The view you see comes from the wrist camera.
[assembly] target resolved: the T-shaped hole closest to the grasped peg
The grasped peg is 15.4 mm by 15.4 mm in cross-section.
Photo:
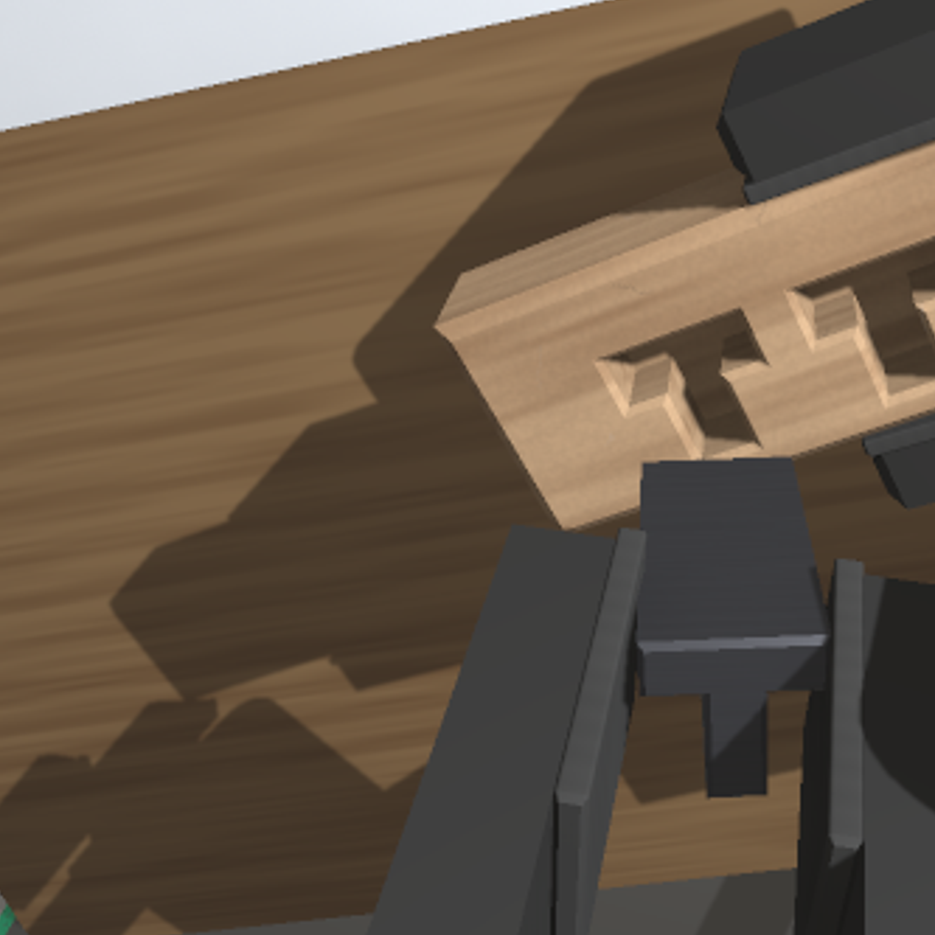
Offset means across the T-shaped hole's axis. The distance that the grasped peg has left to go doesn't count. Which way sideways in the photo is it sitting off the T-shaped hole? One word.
right
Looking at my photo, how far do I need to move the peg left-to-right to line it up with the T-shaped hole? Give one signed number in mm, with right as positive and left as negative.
-3.2 mm
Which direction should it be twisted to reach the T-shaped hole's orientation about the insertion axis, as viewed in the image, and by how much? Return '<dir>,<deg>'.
counterclockwise,22
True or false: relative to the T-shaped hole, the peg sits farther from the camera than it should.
True
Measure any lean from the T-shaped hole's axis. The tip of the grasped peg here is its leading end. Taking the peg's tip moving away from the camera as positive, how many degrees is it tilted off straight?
8°
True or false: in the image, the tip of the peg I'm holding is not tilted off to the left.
False
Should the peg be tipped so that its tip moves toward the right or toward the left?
Its tip should move toward the right.
